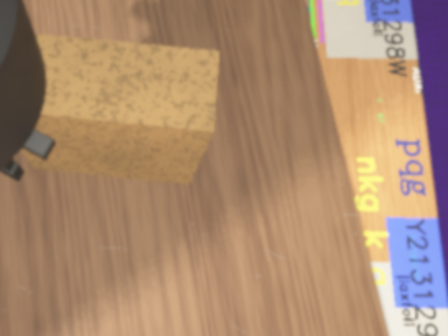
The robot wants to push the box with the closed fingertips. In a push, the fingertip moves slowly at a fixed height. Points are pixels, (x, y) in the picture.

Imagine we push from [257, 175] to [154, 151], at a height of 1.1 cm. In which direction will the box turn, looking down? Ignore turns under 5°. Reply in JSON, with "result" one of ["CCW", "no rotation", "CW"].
{"result": "no rotation"}
